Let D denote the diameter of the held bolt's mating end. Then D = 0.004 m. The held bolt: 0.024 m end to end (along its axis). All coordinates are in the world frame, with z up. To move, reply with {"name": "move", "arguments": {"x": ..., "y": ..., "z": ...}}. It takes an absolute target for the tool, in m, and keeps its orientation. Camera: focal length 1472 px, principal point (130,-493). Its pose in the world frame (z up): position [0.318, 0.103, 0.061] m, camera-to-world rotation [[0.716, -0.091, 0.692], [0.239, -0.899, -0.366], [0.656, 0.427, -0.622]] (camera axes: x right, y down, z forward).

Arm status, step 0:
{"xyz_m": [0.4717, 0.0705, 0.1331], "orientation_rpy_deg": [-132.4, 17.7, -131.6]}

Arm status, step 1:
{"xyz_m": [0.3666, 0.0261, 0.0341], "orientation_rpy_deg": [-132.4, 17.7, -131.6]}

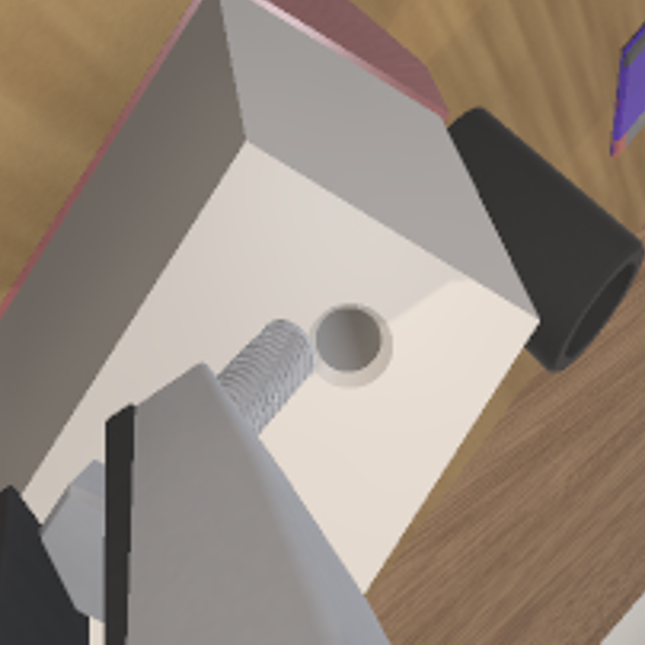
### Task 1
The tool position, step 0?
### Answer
[0.4717, 0.0705, 0.1331]

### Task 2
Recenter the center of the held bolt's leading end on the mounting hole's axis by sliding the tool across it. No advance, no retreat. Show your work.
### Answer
Now at [0.3666, 0.0261, 0.0341]
Move by [0.0035, -0.0029, 0.0053]
x: 0.3666 + 0.0035 = 0.3701
y: 0.0261 - 0.0029 = 0.0232
z: 0.0341 + 0.0053 = 0.0394
Answer: {"name": "move", "arguments": {"x": 0.3701, "y": 0.0232, "z": 0.0394}}
